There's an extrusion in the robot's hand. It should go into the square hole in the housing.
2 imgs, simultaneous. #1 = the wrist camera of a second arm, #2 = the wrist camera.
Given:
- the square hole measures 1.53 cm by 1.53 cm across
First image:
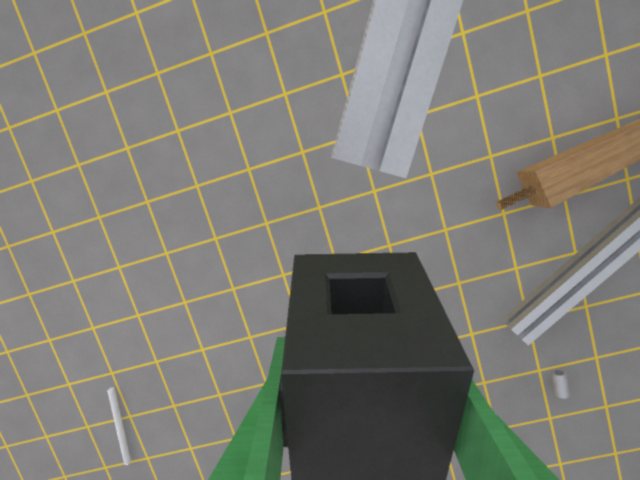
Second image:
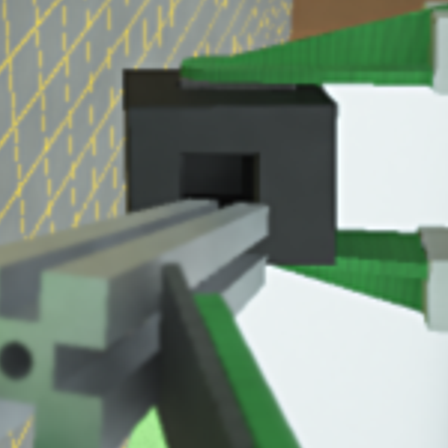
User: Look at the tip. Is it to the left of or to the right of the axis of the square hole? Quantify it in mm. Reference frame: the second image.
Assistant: 1.8 mm left
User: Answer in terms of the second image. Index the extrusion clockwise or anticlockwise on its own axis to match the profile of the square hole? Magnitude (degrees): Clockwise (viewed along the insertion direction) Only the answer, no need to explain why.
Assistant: 2 degrees anticlockwise
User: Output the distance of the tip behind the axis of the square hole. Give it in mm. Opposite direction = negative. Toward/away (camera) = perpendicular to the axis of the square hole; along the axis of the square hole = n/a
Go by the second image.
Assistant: -0.7
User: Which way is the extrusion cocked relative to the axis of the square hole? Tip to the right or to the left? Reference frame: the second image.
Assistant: Right
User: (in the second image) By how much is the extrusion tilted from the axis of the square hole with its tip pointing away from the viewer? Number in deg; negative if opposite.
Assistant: 20
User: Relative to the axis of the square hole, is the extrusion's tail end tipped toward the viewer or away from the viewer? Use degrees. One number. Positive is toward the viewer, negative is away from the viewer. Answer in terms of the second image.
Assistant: 20
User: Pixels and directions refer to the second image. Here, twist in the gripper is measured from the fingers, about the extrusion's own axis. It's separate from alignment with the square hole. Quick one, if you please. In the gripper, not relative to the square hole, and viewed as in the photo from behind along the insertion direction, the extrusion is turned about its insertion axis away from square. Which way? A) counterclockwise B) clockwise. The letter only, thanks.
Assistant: B
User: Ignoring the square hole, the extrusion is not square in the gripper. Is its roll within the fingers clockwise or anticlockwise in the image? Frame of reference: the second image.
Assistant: Clockwise
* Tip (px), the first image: [365, 167]
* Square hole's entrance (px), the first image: [360, 291]
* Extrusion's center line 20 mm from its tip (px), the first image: [393, 71]
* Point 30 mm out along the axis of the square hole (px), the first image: [365, 178]
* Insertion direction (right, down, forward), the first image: [0.02, 0.88, 0.47]
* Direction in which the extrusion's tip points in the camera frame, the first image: [-0.26, 0.94, 0.23]
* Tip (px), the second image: [227, 241]
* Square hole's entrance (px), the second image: [219, 189]
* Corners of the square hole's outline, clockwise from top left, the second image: [183, 156], [254, 156], [254, 222], [184, 222]
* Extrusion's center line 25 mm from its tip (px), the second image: [207, 252]
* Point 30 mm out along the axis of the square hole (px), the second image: [235, 238]
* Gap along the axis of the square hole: 31.9 mm
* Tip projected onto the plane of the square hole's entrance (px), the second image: [210, 188]
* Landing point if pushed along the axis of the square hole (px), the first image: [360, 287]
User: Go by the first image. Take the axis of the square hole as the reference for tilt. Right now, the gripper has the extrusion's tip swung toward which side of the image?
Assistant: Left
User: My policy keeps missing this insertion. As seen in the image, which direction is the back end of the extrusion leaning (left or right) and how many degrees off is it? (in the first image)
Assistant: Right, 14 degrees
